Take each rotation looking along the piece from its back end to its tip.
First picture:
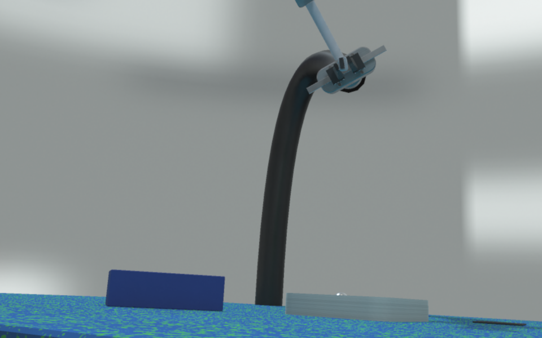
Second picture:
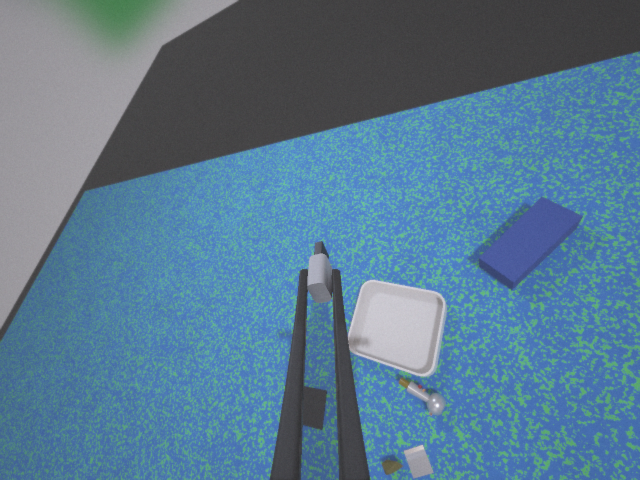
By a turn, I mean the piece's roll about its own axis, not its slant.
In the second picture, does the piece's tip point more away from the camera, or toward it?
away
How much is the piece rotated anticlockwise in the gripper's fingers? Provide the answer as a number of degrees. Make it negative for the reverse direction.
+20
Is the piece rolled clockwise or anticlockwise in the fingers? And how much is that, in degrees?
anticlockwise, 20°
